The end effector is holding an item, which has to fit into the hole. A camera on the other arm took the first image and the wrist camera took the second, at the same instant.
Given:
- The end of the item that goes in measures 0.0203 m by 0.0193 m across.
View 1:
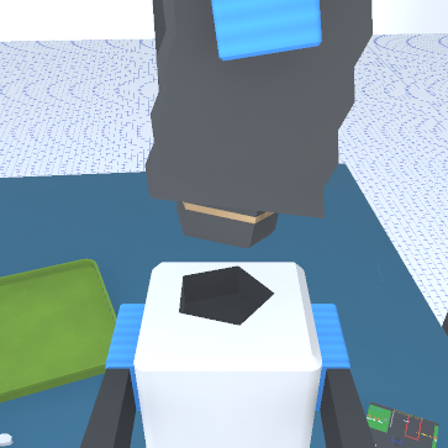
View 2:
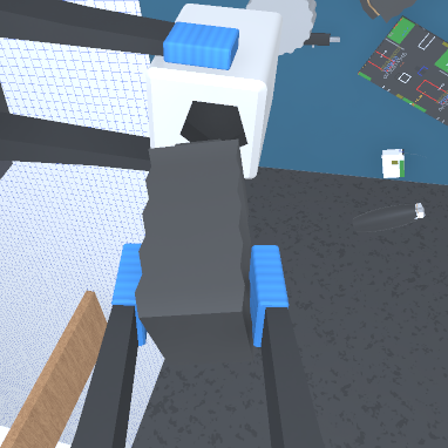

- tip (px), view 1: x=222, y=228
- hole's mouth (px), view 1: x=222, y=293
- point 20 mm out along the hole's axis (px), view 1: x=222, y=209
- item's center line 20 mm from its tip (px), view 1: x=240, y=123
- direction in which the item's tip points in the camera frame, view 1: [-0.17, 0.89, 0.43]
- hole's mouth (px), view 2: x=213, y=129
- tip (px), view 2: x=203, y=162
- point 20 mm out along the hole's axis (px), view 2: x=200, y=171
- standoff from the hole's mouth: 15.9 mm
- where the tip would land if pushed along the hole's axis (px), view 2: x=213, y=129
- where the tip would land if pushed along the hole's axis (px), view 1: x=222, y=293
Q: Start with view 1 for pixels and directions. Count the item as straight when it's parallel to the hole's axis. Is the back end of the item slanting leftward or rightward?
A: It slants rightward.
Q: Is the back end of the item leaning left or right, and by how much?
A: Right, 10°
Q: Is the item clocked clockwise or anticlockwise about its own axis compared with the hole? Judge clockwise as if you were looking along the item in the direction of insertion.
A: anticlockwise
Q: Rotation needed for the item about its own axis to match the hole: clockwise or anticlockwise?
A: clockwise
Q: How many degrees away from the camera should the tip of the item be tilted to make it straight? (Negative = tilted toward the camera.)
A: 11°
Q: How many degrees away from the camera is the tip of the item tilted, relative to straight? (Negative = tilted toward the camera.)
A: -11°
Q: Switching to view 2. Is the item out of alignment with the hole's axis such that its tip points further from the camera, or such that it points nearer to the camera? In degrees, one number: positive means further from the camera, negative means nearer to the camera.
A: -7
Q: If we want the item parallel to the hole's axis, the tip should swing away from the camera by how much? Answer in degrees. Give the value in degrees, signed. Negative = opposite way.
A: 7
